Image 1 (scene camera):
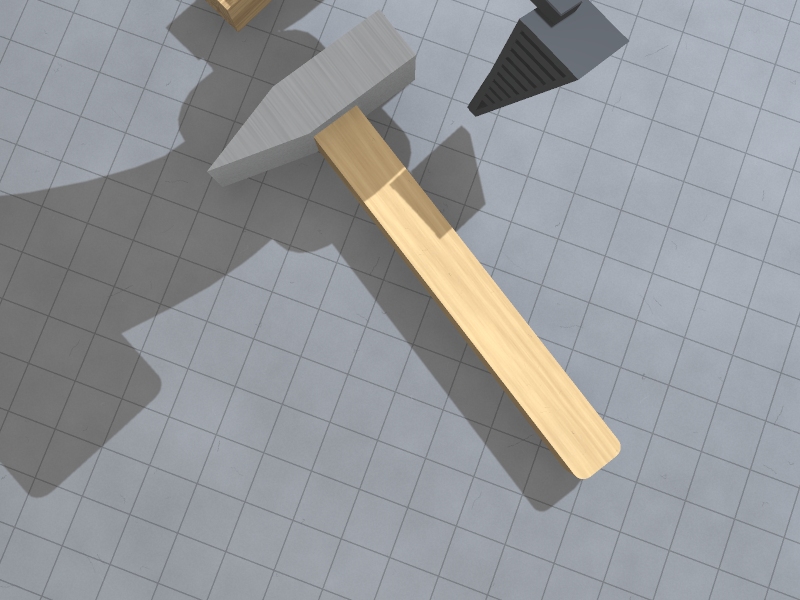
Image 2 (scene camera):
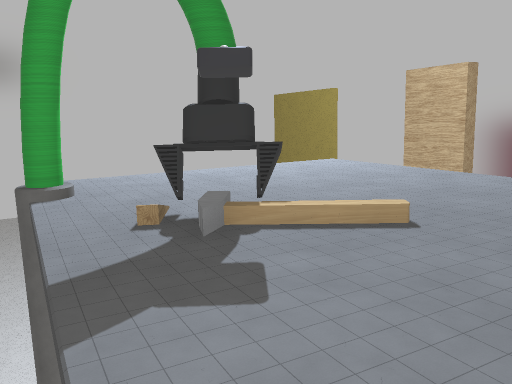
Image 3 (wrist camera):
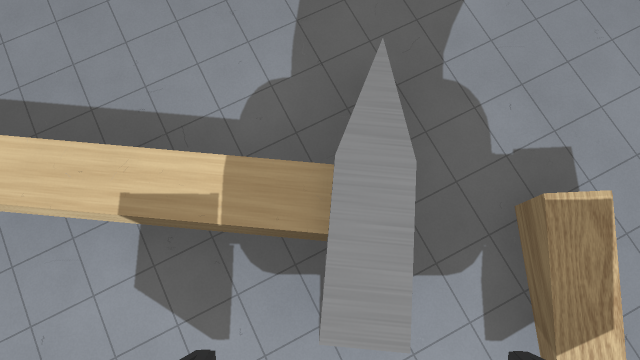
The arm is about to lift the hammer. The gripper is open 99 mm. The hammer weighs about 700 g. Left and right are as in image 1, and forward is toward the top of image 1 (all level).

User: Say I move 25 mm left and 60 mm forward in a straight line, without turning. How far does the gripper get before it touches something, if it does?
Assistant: All the way
